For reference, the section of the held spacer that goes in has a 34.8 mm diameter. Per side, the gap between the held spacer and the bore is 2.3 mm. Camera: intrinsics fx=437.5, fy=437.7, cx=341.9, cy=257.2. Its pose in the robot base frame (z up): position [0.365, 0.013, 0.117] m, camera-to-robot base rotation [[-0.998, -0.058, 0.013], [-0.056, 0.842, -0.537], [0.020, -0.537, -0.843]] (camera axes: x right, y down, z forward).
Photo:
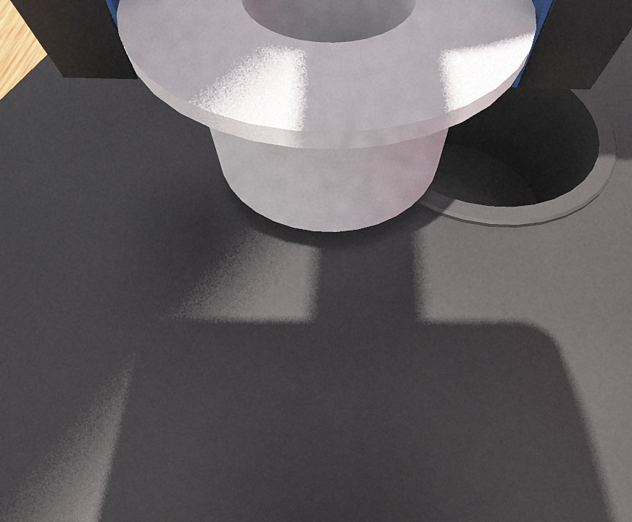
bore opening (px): (481, 118)
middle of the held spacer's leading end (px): (329, 143)
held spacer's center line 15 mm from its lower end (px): (329, 57)
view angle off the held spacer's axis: 47°
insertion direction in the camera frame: [-0.02, 0.54, 0.84]
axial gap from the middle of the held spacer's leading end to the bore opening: 1.3 mm
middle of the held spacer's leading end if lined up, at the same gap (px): (483, 112)
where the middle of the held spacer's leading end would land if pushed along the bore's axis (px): (329, 149)
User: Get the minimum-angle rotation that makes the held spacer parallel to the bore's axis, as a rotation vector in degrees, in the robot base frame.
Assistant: [0, 0, 0]
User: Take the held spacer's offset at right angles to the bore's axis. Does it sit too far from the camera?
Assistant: No.
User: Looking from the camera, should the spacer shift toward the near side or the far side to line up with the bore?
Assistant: Far side
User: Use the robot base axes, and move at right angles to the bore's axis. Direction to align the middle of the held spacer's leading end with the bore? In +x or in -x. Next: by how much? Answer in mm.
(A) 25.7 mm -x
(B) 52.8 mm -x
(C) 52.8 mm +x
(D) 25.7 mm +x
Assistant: A
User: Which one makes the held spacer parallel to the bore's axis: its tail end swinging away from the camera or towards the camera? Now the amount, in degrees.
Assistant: 0°
